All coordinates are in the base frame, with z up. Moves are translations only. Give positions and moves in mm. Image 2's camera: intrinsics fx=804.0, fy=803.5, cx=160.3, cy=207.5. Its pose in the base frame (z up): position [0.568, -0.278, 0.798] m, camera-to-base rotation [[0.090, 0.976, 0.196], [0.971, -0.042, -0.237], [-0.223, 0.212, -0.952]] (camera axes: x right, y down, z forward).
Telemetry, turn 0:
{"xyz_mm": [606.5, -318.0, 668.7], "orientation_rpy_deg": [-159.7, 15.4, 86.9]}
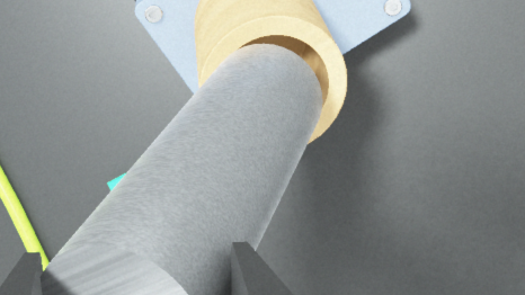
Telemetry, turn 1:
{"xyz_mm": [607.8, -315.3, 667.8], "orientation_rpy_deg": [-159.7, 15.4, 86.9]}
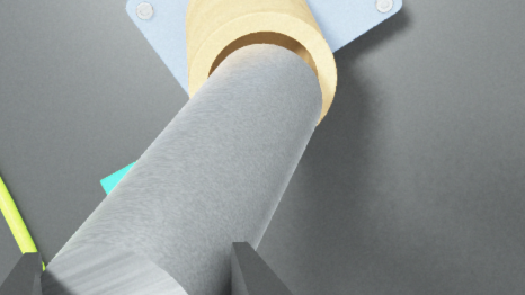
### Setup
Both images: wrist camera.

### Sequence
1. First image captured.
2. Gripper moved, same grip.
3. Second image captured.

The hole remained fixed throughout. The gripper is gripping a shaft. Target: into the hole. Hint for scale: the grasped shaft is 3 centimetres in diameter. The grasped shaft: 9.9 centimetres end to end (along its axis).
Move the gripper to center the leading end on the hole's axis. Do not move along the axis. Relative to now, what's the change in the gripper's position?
[0.2, 0.2, -0.1]
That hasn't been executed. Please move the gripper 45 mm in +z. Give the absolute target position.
[607.8, -315.3, 712.8]
